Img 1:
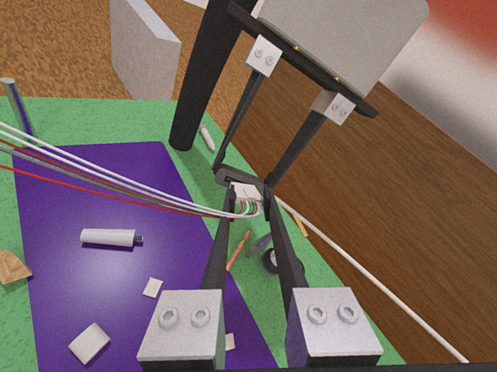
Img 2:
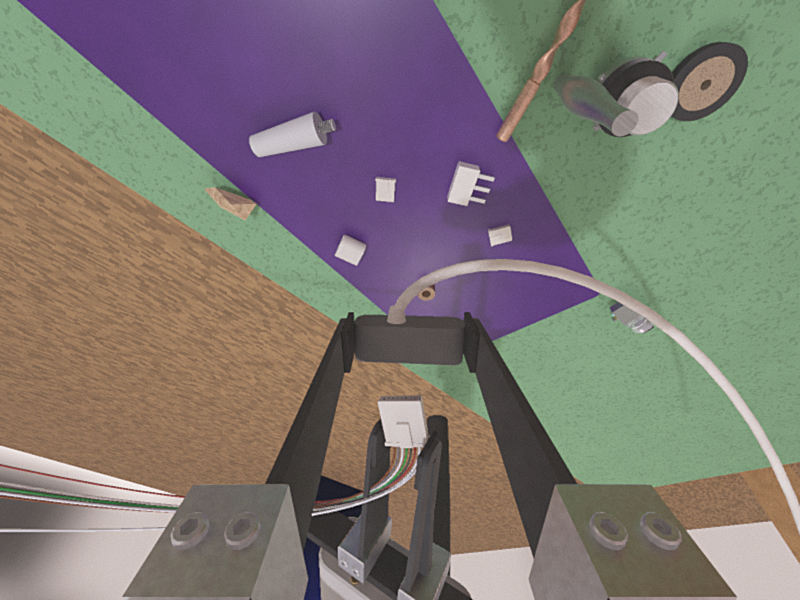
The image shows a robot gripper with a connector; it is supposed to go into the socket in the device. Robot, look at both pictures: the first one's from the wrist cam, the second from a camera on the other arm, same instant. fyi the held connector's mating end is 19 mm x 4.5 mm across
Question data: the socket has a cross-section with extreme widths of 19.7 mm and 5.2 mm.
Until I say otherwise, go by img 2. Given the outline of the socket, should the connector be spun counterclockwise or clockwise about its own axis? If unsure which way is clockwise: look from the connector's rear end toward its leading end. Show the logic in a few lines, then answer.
Across its leading end, its midline runs from [379, 398] to [420, 397]
Matched to the socket, that would run from [378, 400] to [421, 395]
So it's rolled about 9° counterclockwise
Final answer: Clockwise
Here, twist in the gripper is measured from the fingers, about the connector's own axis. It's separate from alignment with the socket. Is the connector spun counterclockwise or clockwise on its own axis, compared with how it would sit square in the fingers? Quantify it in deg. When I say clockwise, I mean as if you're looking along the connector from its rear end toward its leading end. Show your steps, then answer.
Across its leading end, its midline runs from [379, 398] to [420, 397]
Square in the fingers, that would run from [381, 395] to [418, 401]
So it's rolled about 17° clockwise
Final answer: Clockwise, 17°
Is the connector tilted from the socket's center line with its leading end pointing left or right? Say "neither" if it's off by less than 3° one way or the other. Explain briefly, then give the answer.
Leading end at [399, 398]
20 mm back along its center line: [406, 436]
If it were straight, that would be at [399, 436]
The difference has a component of 7.7 px right
At about 2.2 px/mm, that's 7.7 / 2.2 = 3.5 mm
Its rear end leans asin(3.5 / 20) = 10° that way, so its leading end points left
Final answer: Left
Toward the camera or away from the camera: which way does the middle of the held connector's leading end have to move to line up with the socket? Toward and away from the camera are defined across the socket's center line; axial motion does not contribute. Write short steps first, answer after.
Img 2: leading end at [399, 398], socket at [396, 355]
Img 1: leading end at [241, 186], socket at [235, 182]
Let g be the gap along the axis, d the offset away from img 2's camera, and s the offset to the right in img 2
s ≈ 1.6 mm
In img 2 it looks 18.5 mm out along the axis: 0.9 g - 0.43 d = 18.5
In img 1 it looks 3.7 mm out along the axis: 0.37 g + 0.74 d + 0.56 s = 3.7
Solving: g = 18.1 mm, d = -5.2 mm
Final answer: Away
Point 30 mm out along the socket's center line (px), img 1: [238, 197]
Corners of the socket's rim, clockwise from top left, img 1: [226, 175], [247, 183], [244, 188], [223, 180]
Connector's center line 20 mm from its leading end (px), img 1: [249, 199]
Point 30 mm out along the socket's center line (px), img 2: [395, 414]
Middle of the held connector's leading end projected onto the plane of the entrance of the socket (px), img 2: [399, 360]
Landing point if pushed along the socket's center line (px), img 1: [239, 178]
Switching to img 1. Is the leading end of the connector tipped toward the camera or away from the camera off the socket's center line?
Toward
